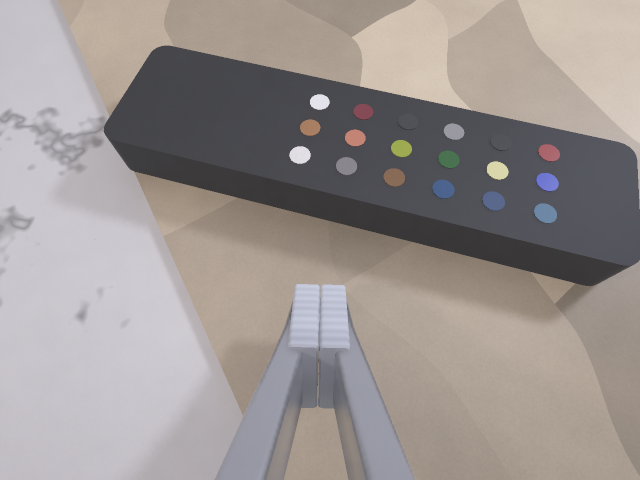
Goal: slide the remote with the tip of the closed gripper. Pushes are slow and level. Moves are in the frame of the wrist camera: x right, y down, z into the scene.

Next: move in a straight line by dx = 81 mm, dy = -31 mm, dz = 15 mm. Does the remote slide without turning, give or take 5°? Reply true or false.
false
